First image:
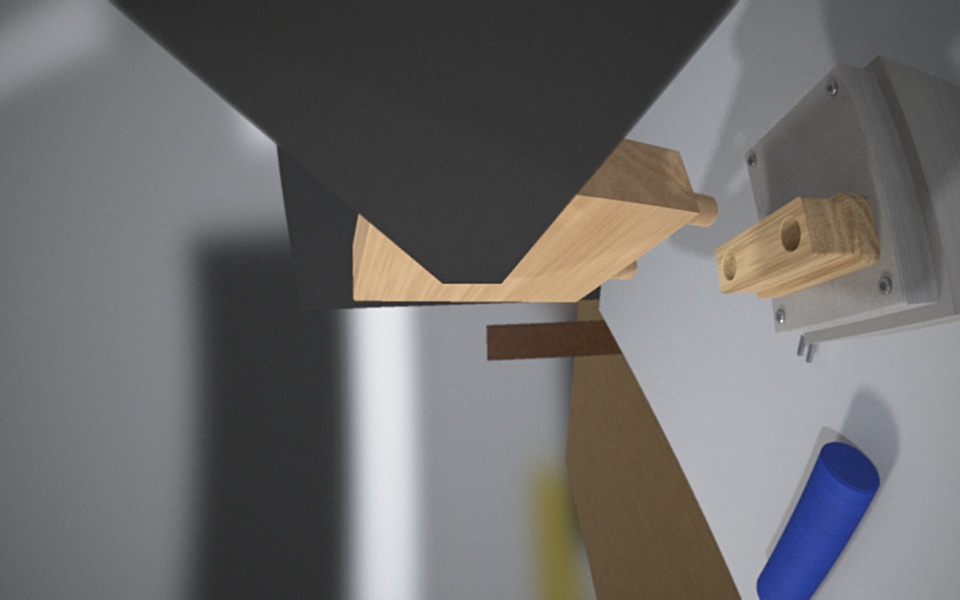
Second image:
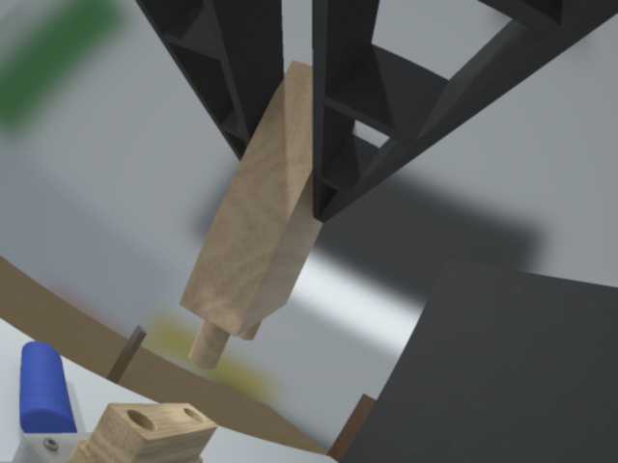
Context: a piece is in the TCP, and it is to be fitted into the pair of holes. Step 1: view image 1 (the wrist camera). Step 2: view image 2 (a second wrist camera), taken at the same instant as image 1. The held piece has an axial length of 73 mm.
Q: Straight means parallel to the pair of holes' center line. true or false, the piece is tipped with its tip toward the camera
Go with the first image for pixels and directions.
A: false

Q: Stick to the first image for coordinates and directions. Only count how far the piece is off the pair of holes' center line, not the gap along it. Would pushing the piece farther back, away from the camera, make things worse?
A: Yes

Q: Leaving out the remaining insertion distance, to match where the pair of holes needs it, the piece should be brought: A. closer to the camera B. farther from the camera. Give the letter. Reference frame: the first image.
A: A

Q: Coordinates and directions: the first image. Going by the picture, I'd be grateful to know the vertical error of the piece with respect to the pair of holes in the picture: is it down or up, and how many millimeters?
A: Up, 3 mm

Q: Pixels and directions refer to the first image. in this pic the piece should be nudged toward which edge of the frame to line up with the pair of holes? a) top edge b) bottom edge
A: b

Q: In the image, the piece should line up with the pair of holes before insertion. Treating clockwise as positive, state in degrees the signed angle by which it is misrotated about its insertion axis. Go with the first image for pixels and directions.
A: -9°

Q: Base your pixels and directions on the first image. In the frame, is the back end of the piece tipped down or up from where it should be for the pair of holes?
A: up

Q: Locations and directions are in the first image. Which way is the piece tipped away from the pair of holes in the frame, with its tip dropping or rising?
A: dropping

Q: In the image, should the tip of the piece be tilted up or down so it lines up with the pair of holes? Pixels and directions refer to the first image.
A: up
